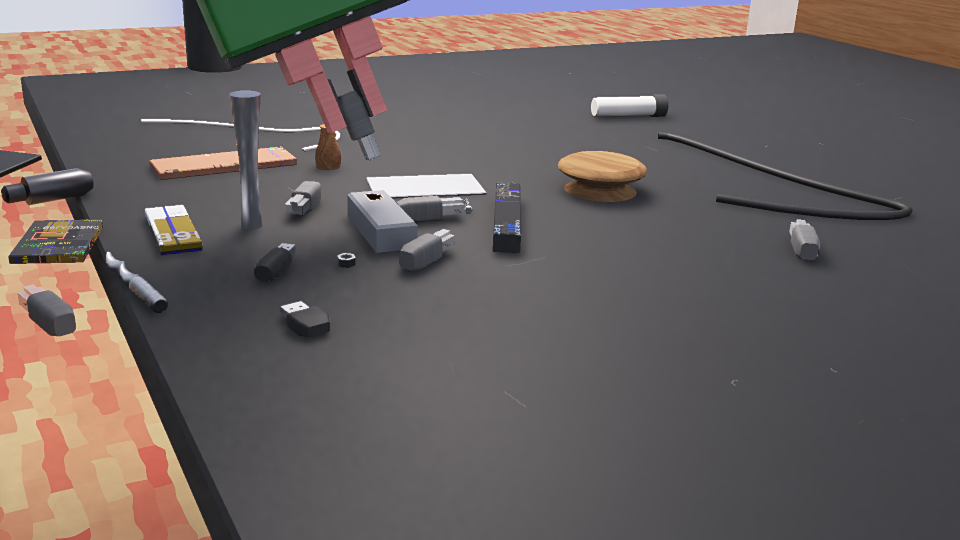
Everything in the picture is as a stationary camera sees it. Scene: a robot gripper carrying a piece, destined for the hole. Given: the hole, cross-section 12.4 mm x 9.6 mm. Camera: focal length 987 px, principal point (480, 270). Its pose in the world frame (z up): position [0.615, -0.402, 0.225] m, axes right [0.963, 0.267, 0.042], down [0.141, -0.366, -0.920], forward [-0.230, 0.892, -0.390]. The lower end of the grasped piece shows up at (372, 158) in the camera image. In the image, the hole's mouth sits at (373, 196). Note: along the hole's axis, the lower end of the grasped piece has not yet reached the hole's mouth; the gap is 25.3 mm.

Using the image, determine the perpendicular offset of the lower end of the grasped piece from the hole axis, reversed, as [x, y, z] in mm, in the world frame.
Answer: [1.0, -1.3, 0.0]
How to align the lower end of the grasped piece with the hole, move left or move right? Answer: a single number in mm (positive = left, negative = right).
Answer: -0.5
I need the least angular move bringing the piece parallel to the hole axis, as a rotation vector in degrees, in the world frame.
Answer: [1, 24, 0]
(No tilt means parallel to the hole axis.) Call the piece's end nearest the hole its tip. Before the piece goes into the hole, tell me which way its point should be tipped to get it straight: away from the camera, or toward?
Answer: Away
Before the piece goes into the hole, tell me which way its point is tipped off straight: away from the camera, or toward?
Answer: Toward
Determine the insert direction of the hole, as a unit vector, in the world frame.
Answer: [0.00, 0.00, -1.00]
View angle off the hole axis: 71 degrees
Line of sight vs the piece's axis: 84 degrees
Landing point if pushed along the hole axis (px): (372, 196)
